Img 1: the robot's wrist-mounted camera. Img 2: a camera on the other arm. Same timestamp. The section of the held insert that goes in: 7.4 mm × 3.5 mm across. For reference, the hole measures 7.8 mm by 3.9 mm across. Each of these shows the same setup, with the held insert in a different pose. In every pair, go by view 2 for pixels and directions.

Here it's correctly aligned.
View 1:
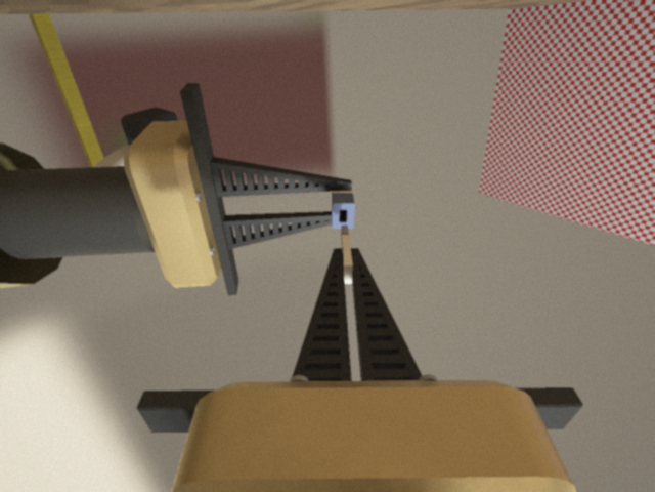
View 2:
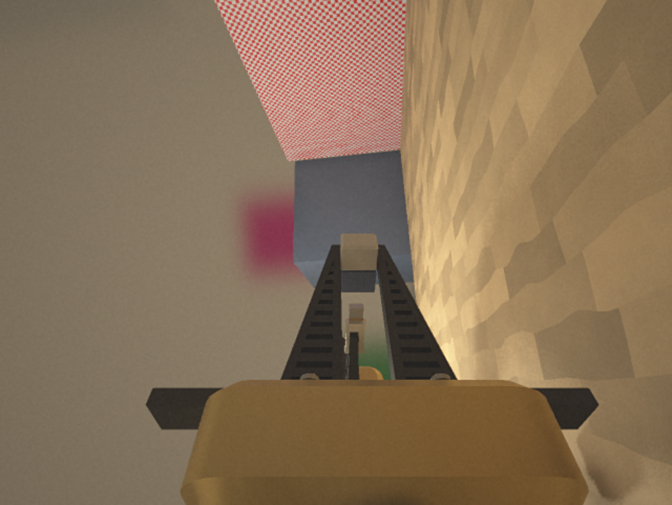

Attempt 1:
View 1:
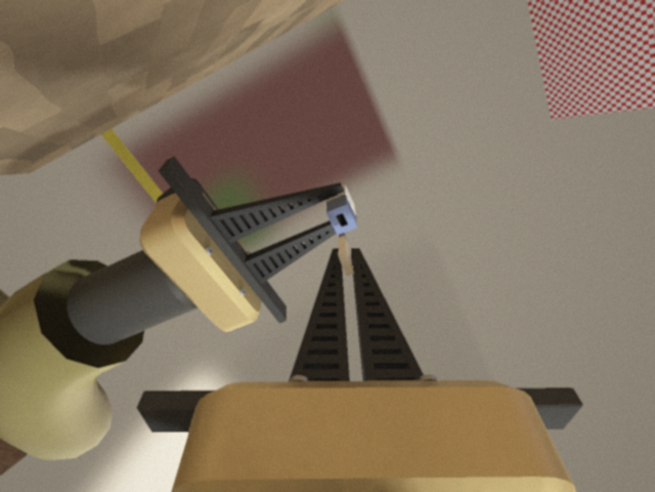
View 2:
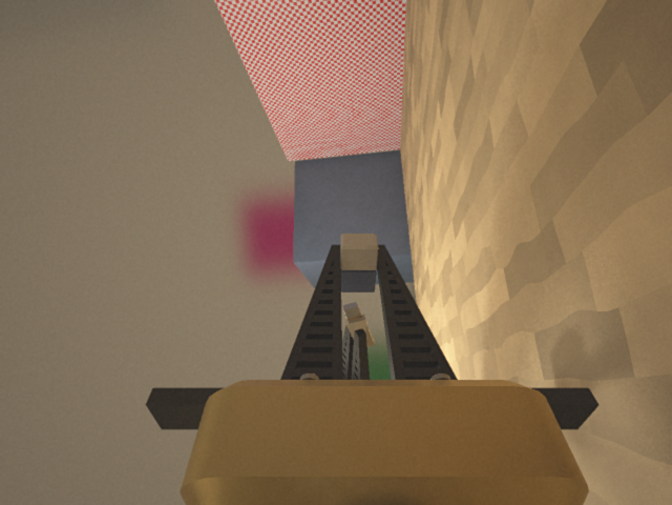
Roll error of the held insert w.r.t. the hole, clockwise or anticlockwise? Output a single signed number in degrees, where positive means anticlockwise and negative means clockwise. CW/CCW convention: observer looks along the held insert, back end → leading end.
-4
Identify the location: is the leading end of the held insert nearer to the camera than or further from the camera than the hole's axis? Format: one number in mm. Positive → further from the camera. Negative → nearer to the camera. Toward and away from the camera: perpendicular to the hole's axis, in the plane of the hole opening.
-1.1
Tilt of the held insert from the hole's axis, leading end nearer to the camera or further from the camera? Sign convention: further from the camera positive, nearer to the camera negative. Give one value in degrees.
-7
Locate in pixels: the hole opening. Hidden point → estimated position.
[357, 284]
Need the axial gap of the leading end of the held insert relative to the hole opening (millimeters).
13.2 mm
